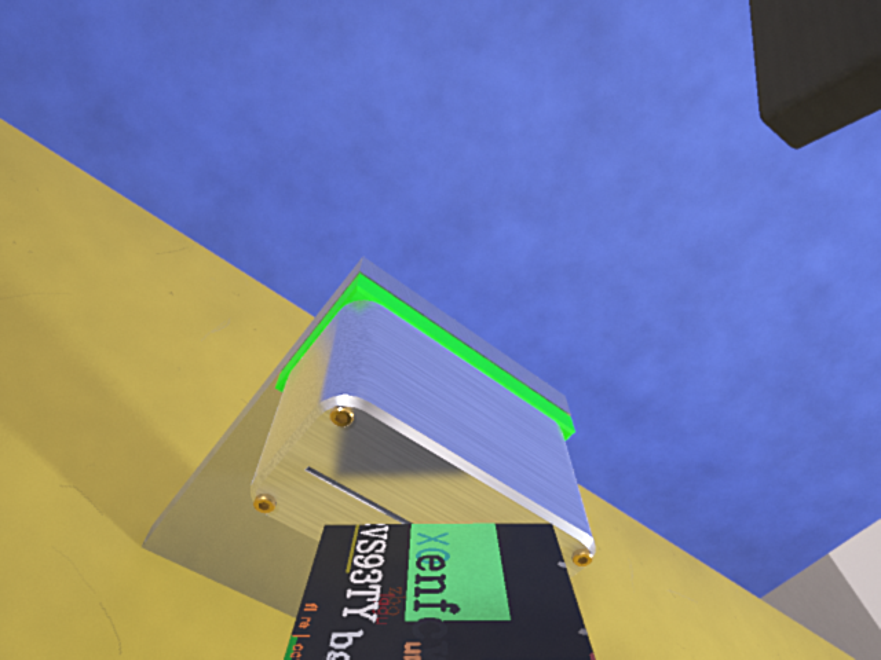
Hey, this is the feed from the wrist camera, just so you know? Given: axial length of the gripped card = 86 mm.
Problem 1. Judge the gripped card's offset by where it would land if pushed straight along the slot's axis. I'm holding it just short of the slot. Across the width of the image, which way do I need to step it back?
To the left.

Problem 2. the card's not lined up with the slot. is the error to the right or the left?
to the right

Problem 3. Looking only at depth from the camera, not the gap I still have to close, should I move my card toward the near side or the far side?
Toward the far side.

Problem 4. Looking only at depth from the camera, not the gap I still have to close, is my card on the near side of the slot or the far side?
It's on the near side.

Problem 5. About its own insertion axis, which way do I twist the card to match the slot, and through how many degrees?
Clockwise, through 38.2 degrees.

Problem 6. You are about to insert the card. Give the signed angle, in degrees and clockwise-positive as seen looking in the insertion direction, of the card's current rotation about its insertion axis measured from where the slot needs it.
-38.2°

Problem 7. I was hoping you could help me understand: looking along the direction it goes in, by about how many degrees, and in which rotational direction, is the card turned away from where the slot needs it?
38.2° counterclockwise

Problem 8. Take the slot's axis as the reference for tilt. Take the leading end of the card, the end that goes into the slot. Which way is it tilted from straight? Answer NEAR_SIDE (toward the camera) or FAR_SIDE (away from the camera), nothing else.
FAR_SIDE
